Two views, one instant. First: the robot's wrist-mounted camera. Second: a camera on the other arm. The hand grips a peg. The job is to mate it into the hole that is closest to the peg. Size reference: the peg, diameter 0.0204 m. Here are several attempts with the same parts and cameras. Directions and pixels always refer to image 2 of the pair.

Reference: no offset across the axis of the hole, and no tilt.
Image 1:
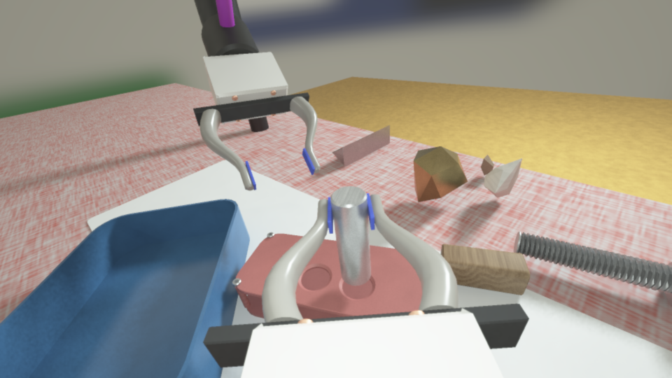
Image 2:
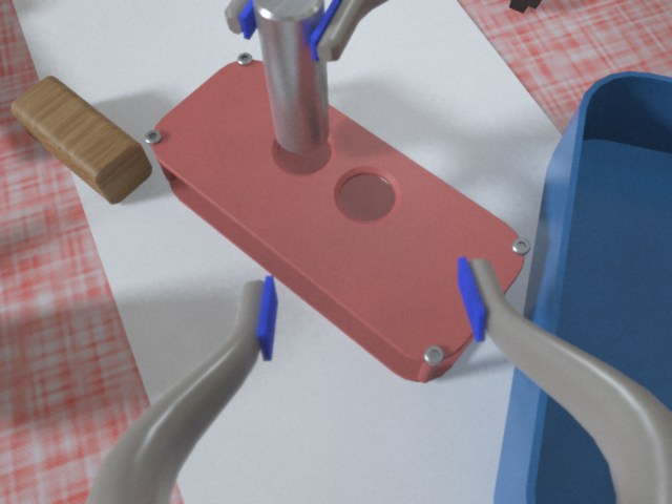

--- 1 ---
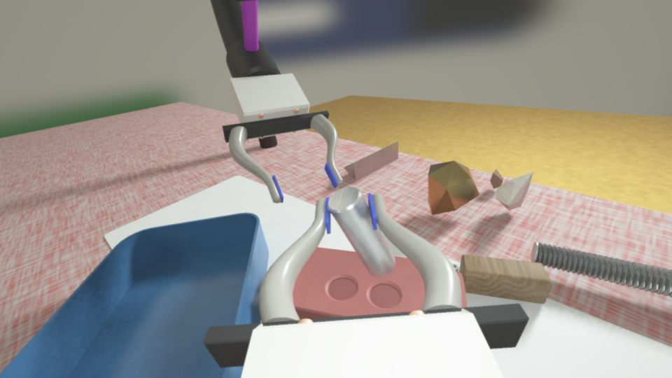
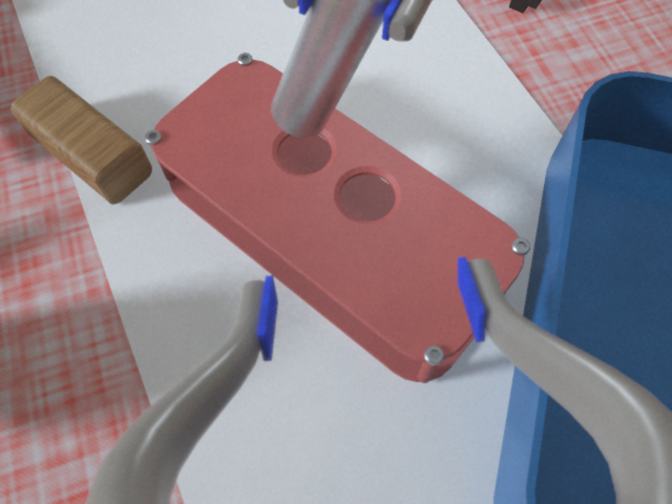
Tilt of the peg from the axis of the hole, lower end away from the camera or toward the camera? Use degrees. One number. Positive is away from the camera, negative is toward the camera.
+3
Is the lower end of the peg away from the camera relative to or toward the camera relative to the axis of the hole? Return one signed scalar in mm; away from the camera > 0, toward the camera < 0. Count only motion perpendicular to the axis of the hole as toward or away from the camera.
-3

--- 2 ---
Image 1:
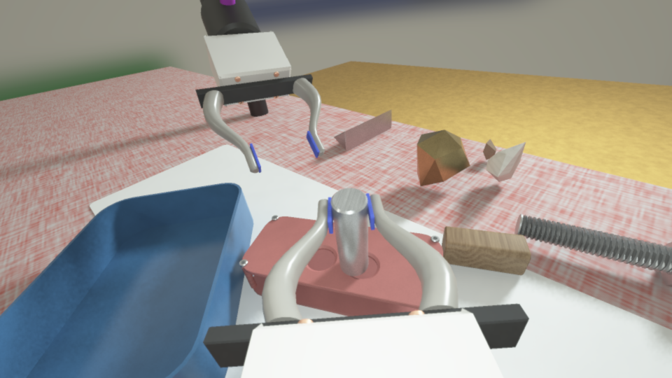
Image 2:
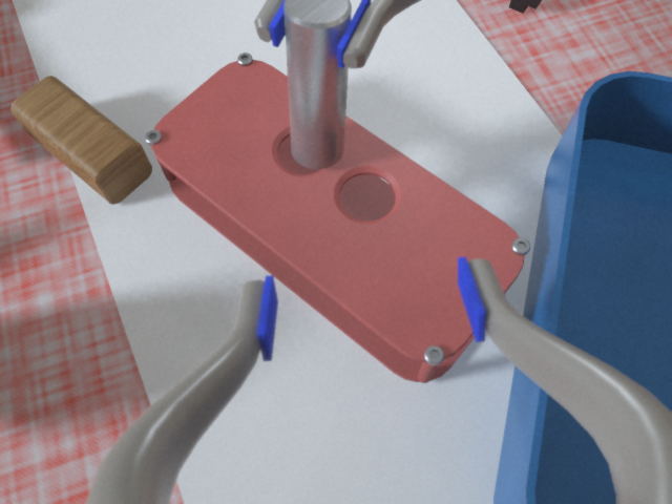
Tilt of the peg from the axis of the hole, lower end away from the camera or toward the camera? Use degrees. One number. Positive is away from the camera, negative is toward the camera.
-7
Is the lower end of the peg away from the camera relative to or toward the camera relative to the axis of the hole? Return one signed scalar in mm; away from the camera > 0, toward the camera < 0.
-3

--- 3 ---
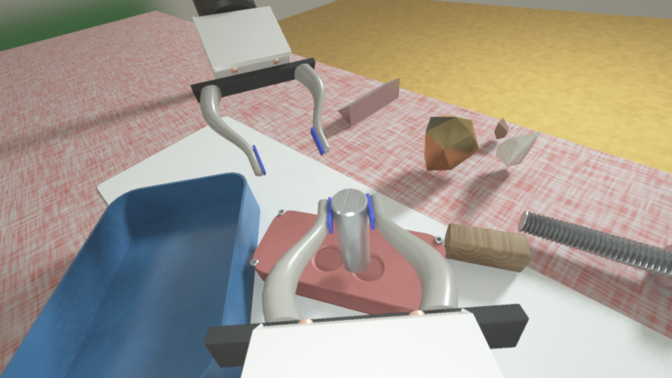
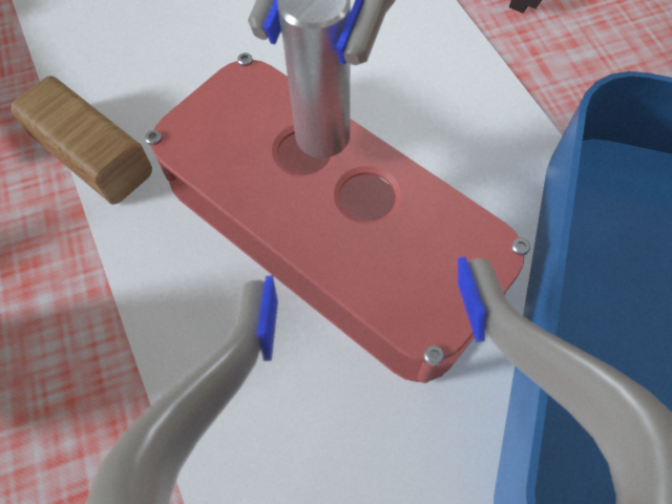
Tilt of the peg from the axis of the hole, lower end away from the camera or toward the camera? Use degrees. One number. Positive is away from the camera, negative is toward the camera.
+1
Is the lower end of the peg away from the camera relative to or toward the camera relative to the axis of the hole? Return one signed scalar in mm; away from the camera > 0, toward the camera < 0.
-3

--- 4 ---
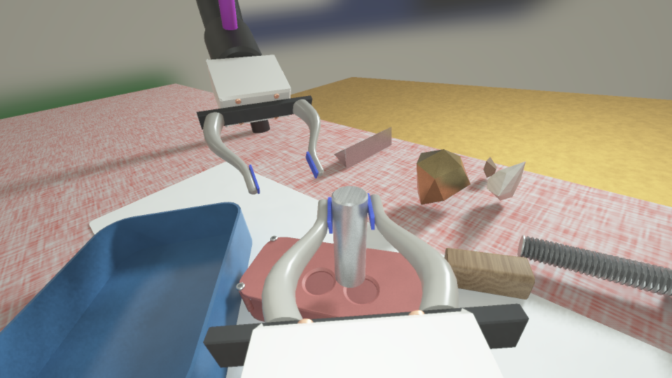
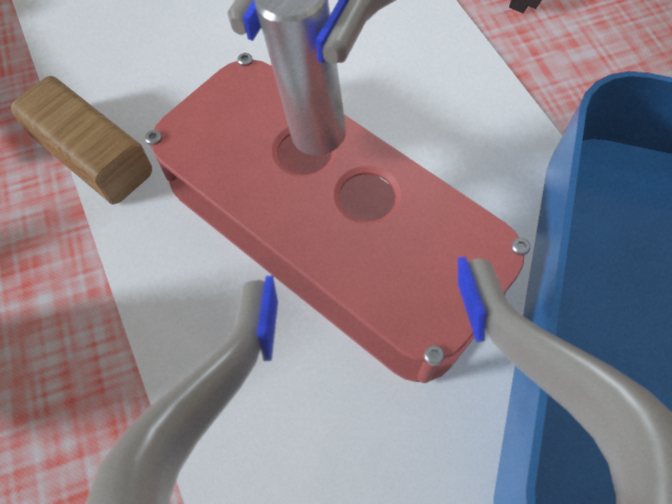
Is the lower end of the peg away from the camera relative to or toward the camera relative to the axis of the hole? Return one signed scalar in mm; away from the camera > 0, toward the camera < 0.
-3

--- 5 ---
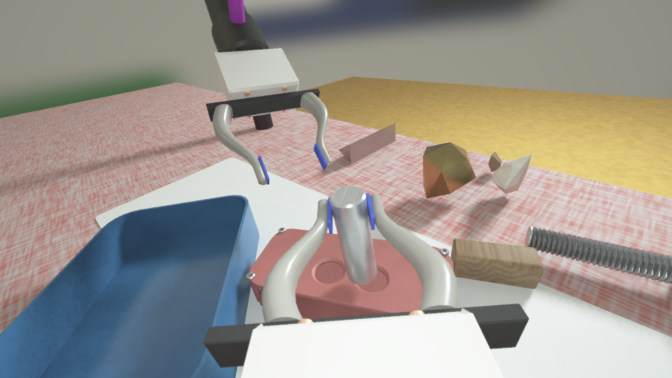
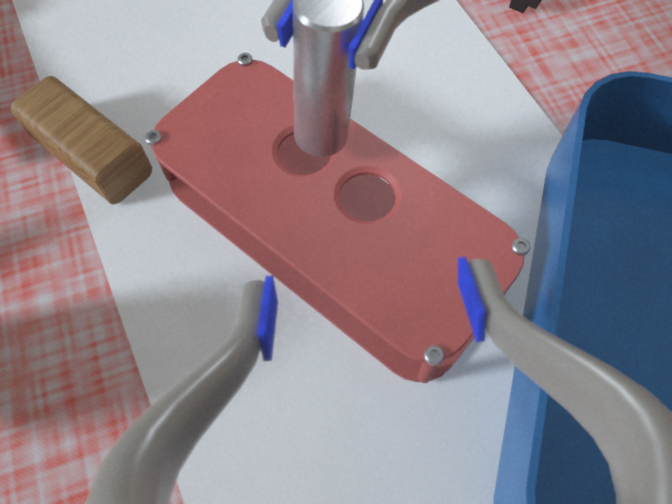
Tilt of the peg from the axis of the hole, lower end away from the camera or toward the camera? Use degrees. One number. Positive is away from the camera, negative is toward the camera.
+2
